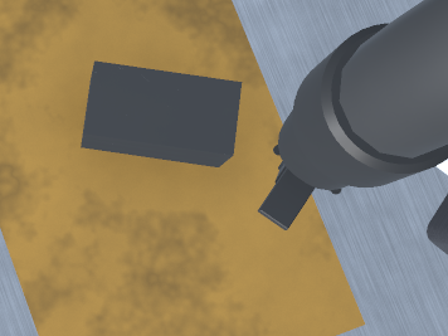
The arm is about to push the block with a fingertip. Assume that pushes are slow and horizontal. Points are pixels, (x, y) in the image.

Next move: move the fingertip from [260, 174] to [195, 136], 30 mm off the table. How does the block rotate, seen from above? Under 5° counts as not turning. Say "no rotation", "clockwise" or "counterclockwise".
no rotation
